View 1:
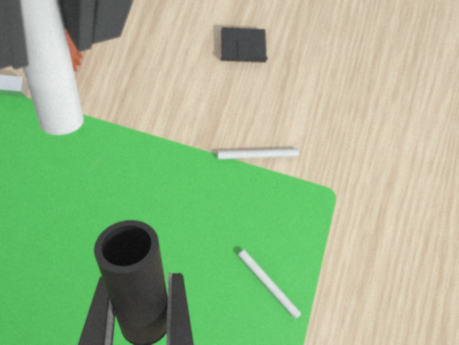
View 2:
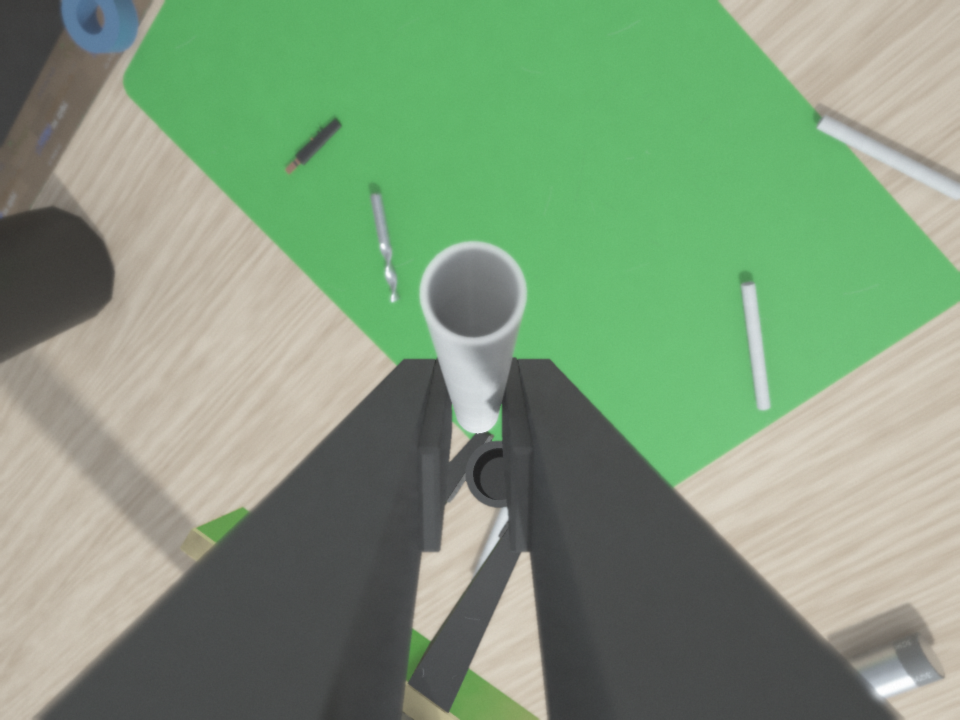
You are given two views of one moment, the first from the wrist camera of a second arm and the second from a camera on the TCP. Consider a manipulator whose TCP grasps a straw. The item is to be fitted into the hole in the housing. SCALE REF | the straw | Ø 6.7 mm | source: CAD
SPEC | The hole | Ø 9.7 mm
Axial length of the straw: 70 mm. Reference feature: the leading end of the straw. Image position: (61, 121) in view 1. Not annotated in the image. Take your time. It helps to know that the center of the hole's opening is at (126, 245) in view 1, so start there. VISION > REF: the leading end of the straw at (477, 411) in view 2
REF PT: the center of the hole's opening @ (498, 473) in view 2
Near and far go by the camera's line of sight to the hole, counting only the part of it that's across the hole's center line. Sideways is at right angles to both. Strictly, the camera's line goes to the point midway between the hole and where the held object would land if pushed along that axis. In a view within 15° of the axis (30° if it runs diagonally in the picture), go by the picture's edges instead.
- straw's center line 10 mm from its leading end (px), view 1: (47, 66)
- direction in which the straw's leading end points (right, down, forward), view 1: [-0.06, 0.71, 0.70]
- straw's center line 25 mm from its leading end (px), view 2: (476, 389)
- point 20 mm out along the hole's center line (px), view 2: (496, 469)
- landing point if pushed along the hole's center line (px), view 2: (484, 428)
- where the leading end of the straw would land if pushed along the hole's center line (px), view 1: (94, 223)

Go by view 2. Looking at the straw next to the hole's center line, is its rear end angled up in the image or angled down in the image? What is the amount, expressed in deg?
down, 1 degree

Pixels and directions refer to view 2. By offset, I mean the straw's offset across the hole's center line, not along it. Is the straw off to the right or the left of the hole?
It's off to the left.

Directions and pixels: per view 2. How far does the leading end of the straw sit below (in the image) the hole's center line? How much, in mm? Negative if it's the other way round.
-9

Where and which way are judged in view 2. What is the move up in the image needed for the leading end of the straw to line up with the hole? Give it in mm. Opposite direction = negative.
-9

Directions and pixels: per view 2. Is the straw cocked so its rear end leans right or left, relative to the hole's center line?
right

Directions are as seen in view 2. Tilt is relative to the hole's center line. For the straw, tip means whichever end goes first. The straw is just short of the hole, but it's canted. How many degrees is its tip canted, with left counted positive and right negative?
+3°

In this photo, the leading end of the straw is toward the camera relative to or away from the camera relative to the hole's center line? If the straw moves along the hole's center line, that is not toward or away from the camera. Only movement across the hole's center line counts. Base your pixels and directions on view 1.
away

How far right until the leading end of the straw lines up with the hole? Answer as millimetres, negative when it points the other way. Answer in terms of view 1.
5

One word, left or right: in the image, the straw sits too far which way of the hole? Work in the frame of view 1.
left
